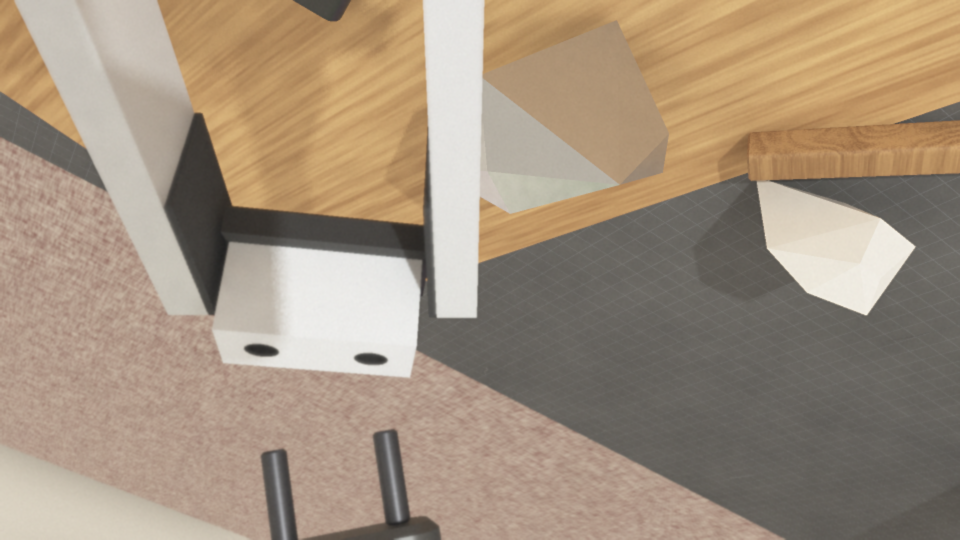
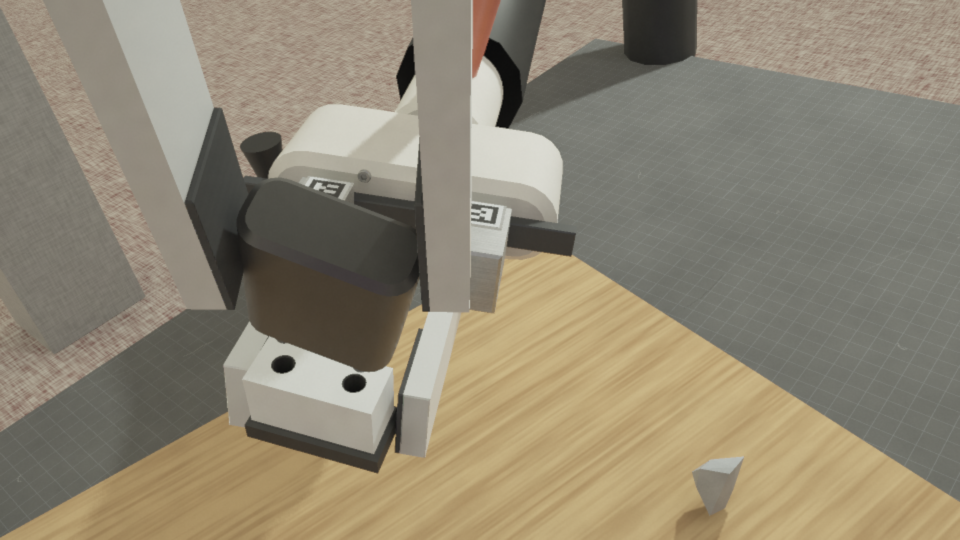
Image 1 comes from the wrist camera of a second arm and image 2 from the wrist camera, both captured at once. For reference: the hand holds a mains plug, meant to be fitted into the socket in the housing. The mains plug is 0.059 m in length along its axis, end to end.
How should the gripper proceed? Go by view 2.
Tilt the mains plug's back end 4° to the left and 22° away from the viewer, pivoting on its leading end. Move the mains plug 2 mm to the left and 5 mm away from the viewer. Then guide it straight in.
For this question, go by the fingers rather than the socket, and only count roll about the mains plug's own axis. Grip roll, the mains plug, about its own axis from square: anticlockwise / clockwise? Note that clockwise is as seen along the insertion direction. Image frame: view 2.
clockwise
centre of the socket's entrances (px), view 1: (316, 354)
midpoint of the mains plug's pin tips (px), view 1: (329, 440)
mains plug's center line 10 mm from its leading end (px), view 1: (337, 499)
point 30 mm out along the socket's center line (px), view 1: (293, 530)
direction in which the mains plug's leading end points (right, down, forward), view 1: [-0.17, -0.97, 0.16]
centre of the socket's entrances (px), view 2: (318, 373)
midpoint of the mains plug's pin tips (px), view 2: (322, 350)
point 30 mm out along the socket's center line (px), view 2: (307, 288)
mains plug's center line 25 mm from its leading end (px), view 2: (326, 309)
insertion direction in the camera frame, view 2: [-0.05, 0.72, 0.69]
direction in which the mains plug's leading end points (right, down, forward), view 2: [-0.20, 0.42, 0.88]
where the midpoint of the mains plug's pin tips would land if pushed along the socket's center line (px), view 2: (327, 387)
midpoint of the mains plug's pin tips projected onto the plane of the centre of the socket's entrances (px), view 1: (338, 363)
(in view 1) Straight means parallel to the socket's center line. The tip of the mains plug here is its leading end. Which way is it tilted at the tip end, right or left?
left
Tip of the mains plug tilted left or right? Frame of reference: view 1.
Left
